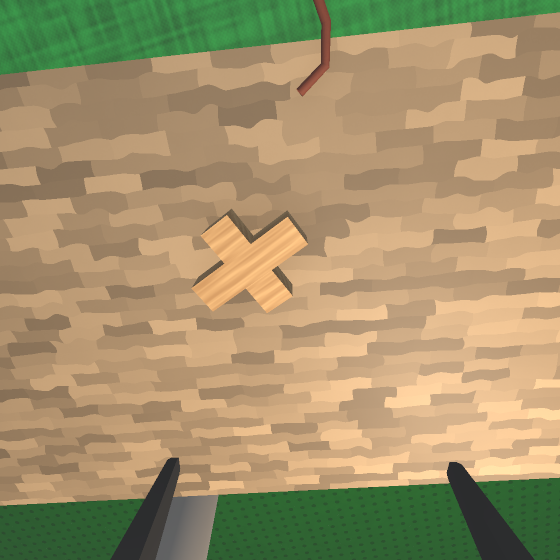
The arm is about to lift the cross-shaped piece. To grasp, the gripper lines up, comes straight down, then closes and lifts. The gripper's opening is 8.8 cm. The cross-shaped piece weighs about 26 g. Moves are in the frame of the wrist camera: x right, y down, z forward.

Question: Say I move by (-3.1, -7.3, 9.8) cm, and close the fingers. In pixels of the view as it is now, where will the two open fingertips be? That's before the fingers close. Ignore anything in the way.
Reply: (174, 259) and (319, 260)

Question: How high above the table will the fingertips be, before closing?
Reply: 1.2 cm

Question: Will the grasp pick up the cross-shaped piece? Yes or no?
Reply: Yes

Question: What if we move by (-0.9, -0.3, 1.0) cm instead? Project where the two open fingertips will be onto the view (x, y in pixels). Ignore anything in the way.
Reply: (161, 438) and (408, 442)

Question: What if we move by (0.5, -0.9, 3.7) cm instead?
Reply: (216, 398) and (419, 401)
